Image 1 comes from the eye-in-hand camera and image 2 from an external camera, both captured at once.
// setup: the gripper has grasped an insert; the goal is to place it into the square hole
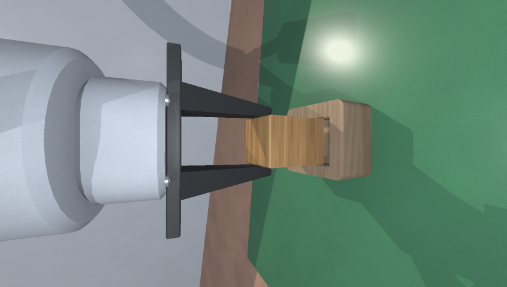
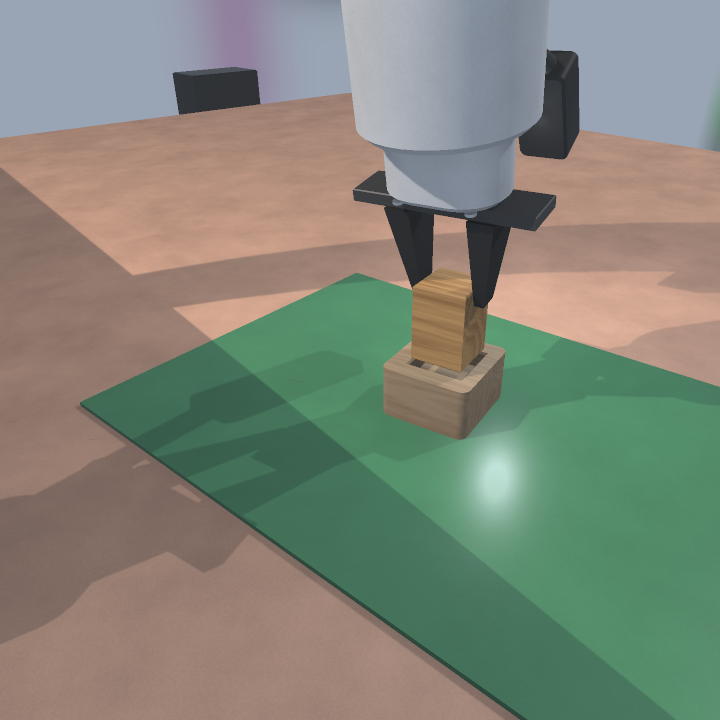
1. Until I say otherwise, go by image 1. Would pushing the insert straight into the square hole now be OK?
Yes. It's lined up and straight, so guide it straight in.
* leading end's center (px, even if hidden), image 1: [308, 141]
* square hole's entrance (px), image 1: [310, 141]
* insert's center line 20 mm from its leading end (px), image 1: [284, 141]
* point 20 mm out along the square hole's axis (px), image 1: [287, 141]
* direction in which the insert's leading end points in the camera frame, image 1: [0.86, 0.00, 0.50]
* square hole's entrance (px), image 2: [447, 358]
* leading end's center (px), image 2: [447, 354]
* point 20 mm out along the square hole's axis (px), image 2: [449, 323]
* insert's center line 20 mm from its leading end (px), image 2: [449, 319]
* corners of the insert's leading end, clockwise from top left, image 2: [412, 358], [436, 337], [482, 350], [459, 372]
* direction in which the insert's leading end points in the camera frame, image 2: [0.02, 0.86, 0.51]
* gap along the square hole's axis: 2.5 mm
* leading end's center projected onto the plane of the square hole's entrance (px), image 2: [447, 358]
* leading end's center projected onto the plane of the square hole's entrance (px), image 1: [310, 141]
